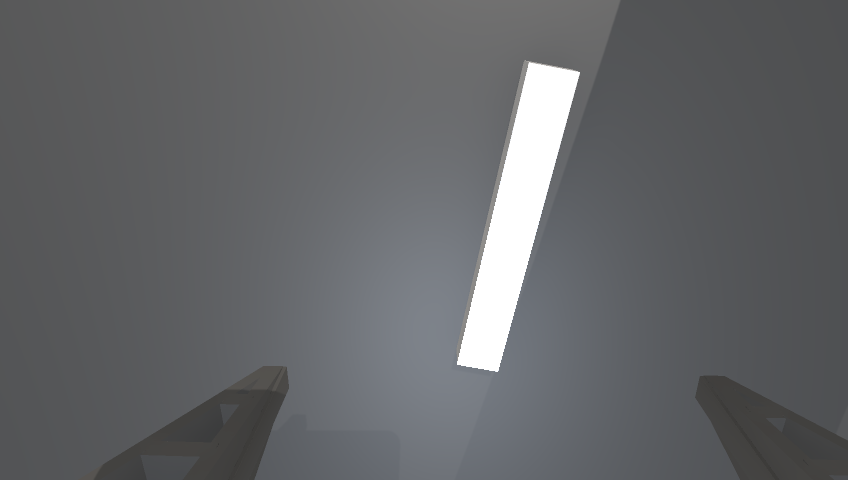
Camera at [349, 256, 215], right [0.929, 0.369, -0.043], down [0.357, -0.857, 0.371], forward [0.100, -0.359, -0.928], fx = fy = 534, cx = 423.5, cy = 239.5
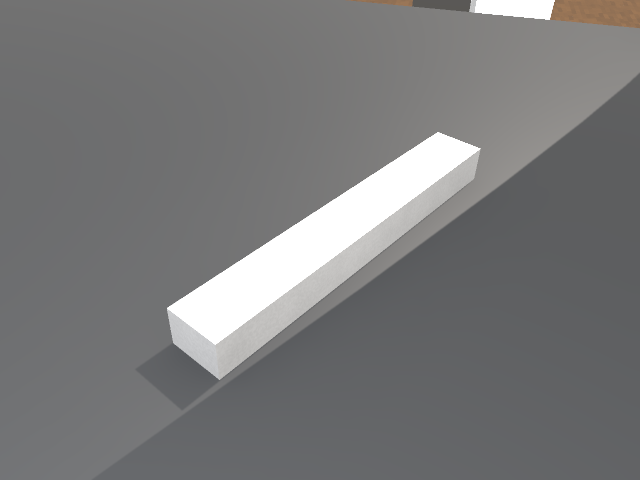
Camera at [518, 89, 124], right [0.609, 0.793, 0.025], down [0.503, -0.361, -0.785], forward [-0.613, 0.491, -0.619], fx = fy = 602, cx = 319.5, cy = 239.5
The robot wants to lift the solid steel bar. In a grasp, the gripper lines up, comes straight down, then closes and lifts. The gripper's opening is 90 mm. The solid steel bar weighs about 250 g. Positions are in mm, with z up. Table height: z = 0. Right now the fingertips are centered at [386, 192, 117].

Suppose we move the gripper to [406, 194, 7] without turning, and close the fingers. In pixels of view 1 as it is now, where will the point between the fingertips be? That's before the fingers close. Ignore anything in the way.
[516, 230]

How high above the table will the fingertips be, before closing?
7 mm

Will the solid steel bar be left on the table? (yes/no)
no

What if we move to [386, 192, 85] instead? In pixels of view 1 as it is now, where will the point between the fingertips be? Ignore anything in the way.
[481, 311]

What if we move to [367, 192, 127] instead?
[407, 383]

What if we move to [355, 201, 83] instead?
[388, 240]

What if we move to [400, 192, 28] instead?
[506, 249]

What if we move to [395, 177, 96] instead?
[491, 388]

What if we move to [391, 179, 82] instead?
[477, 348]

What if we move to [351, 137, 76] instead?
[310, 397]
